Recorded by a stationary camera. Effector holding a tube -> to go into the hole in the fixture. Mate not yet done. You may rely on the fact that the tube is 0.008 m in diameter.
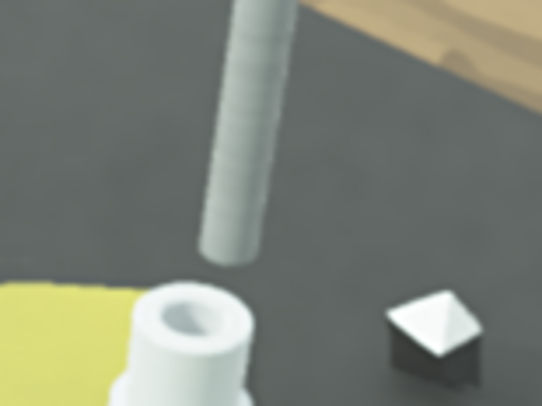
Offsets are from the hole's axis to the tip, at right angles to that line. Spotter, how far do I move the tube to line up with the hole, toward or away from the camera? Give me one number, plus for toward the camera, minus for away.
+4.7 mm

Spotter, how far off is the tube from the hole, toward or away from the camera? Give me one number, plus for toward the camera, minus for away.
-4.7 mm

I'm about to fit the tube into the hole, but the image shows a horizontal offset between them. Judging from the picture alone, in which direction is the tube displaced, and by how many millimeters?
Right, 3.6 mm.

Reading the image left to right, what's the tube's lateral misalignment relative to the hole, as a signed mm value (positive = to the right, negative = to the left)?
+3.6 mm
